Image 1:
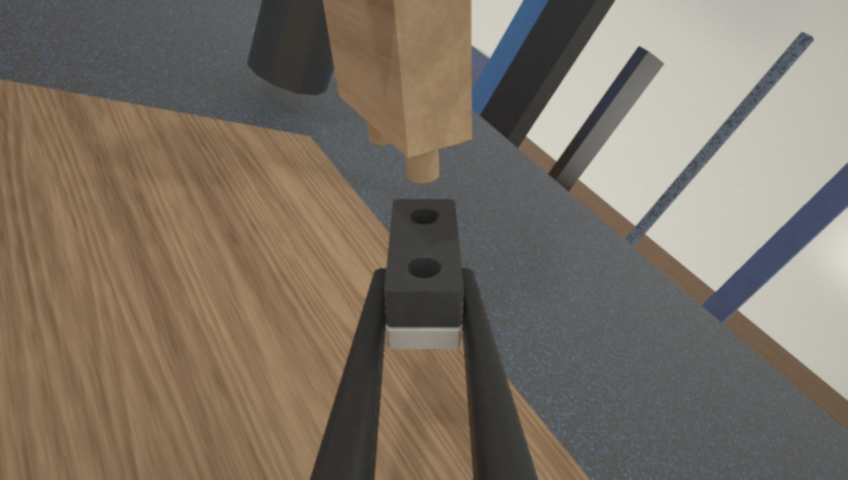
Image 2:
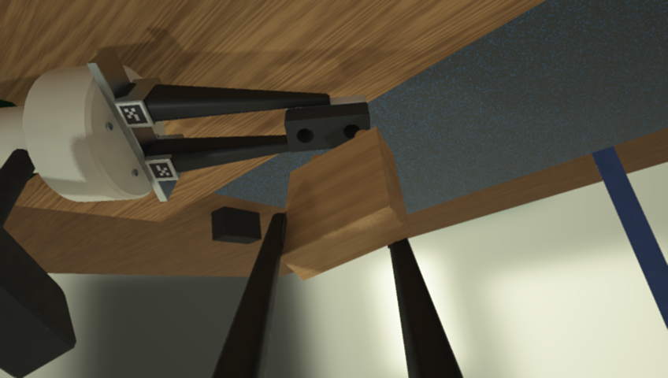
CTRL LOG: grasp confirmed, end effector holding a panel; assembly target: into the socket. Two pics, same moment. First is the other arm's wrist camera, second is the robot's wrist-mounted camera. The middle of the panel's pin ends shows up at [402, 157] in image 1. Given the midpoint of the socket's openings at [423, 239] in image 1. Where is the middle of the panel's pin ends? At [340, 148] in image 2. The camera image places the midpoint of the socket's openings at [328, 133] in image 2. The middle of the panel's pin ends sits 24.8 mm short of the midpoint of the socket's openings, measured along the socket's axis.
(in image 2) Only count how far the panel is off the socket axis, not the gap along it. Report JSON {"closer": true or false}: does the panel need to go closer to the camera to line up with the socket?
{"closer": false}

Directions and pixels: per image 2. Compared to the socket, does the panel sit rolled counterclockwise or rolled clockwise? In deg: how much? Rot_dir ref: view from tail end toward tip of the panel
counterclockwise, 27°

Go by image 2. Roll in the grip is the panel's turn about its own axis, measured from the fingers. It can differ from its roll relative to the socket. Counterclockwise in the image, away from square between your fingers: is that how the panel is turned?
Yes

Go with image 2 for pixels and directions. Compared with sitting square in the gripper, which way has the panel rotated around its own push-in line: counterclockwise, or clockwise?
It has rotated counterclockwise, by 32 degrees.

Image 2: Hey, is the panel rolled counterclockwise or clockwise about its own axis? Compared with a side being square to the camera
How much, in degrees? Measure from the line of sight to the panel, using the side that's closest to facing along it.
counterclockwise, 30°

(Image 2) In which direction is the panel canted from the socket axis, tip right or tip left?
right

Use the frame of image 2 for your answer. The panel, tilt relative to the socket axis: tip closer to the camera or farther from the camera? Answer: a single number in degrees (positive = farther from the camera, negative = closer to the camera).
4
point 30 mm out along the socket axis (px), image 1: [423, 150]
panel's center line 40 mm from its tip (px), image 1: [387, 9]
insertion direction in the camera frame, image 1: [0.00, 0.82, 0.58]
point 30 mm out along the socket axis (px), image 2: [329, 165]
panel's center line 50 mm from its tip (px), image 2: [342, 212]
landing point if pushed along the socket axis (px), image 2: [338, 123]
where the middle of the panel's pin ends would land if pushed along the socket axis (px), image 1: [404, 228]
